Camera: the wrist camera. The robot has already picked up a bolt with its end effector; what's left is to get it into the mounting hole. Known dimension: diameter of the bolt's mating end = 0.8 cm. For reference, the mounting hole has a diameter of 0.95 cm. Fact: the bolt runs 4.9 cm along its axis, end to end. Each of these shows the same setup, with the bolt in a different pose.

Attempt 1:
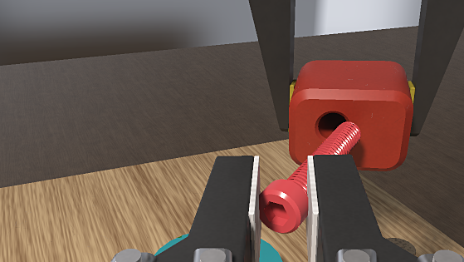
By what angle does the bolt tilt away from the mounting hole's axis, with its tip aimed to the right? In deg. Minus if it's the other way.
19
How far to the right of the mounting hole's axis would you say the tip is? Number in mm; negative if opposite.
5

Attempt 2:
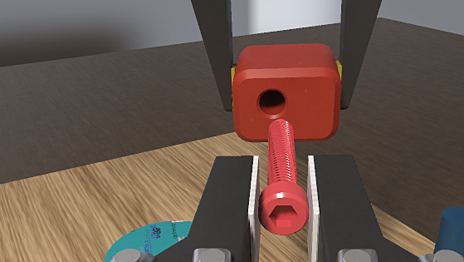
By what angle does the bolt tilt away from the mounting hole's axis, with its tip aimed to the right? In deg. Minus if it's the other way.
-1
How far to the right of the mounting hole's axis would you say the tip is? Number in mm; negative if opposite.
3

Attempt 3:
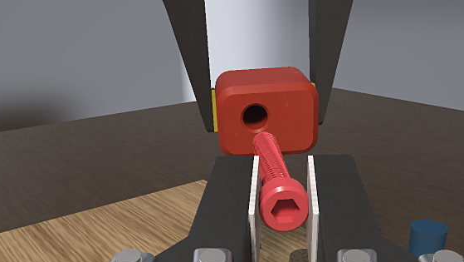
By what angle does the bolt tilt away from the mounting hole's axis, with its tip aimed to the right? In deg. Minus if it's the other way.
0
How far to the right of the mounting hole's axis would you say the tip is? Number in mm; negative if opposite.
0

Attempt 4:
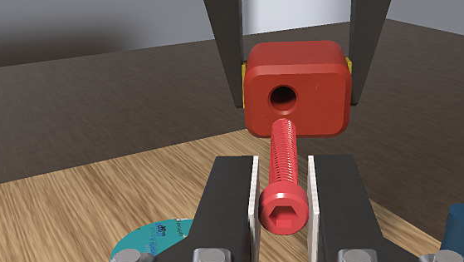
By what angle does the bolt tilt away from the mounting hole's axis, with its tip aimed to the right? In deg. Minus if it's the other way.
0
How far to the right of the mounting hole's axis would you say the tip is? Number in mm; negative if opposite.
0

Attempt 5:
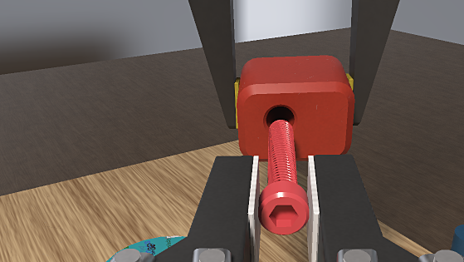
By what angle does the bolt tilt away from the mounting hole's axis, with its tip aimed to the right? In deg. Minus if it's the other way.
0
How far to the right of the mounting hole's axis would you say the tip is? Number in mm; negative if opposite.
0

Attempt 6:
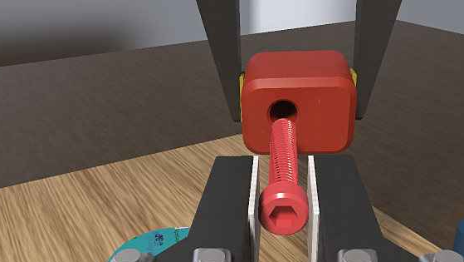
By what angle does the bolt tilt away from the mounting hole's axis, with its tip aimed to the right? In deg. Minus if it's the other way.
0
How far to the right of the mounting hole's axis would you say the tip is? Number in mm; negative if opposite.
0

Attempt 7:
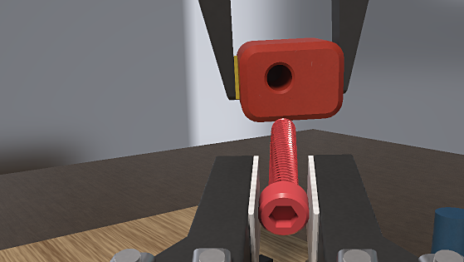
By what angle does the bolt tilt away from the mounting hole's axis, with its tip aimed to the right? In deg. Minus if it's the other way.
7
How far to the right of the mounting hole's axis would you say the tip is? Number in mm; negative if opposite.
-2

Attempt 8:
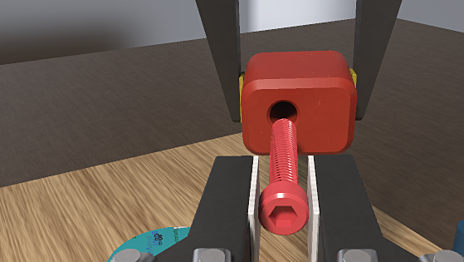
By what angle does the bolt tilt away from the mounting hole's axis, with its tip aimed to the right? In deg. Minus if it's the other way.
0
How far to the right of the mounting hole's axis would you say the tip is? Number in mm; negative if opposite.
0
